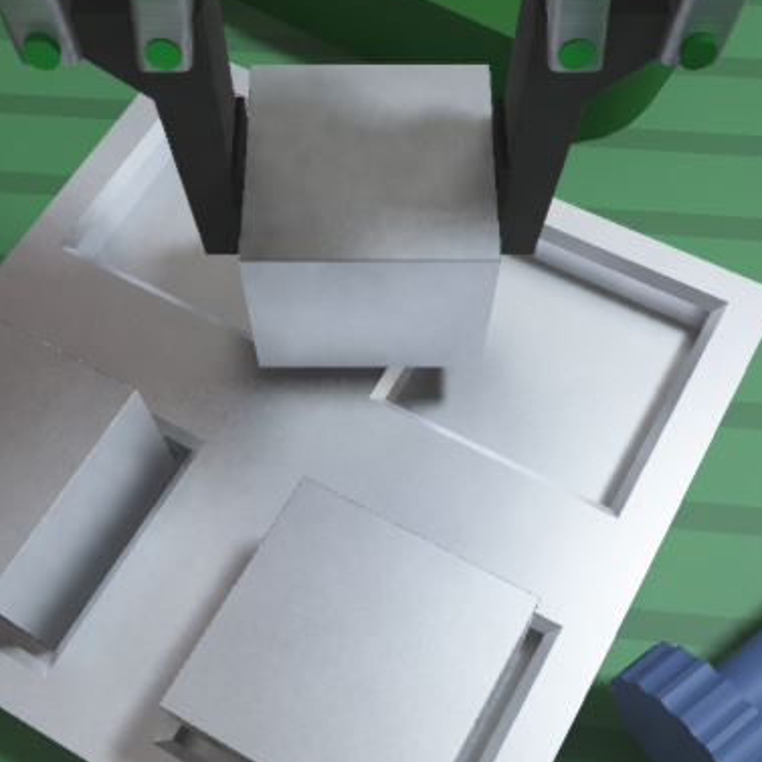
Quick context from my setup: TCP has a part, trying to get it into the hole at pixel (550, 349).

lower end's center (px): (369, 275)
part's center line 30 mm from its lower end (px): (369, 158)
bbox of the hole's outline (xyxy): [384, 213, 714, 504]
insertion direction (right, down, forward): [0.04, 0.37, 0.93]
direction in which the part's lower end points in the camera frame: [0.00, 0.38, 0.92]
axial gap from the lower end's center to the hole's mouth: 2.7 mm
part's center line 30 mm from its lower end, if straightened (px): (361, 161)
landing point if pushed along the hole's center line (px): (370, 284)

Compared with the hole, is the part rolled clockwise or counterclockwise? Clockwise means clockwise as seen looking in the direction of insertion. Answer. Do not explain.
counterclockwise

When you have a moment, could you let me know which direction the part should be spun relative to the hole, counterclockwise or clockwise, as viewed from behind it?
Clockwise

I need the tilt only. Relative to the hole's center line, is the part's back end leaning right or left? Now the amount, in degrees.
right, 2°

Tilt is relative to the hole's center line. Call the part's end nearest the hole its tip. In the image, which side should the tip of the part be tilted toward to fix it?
Right

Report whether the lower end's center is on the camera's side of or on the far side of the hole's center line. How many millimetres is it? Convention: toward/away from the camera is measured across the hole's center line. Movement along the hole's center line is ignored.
far side, 11.4 mm

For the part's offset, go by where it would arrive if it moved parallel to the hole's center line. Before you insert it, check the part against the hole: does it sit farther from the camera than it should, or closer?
Farther
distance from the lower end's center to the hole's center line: 35.1 mm
